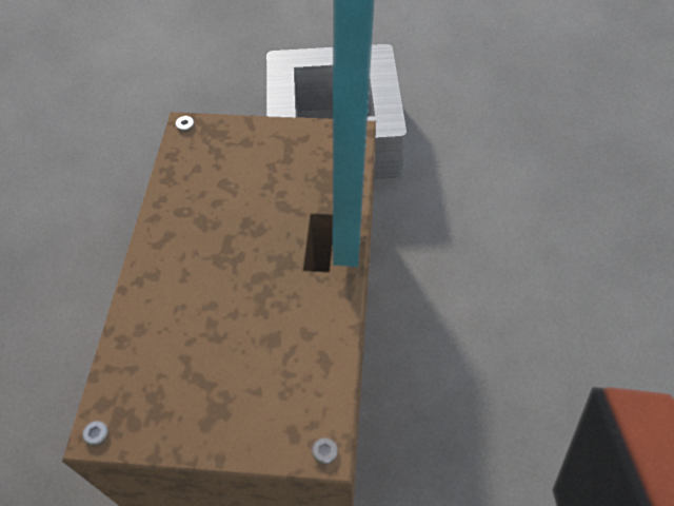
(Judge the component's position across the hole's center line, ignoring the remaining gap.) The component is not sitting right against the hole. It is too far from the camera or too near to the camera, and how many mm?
Too near to the camera, by 1.6 mm.
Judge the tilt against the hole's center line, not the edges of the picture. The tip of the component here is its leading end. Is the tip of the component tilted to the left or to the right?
The tip is tilted to the left.
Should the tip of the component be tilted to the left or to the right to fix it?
The tip should be tilted to the right.
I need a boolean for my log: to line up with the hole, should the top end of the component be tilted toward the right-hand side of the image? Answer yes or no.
no
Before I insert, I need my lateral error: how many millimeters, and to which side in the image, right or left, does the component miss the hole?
6.5 mm, right
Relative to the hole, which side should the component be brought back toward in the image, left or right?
Left
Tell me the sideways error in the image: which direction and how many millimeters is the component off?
Right, 6.5 mm
